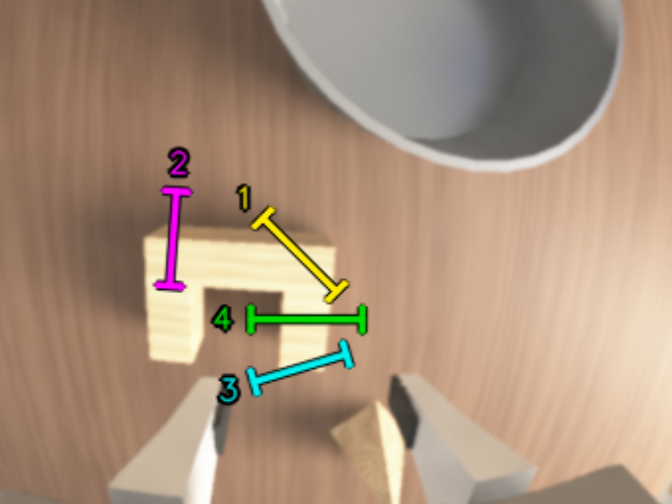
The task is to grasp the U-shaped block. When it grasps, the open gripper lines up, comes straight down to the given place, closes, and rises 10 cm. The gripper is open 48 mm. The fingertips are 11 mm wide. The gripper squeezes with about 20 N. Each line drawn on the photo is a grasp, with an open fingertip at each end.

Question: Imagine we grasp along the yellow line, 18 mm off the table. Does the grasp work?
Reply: No
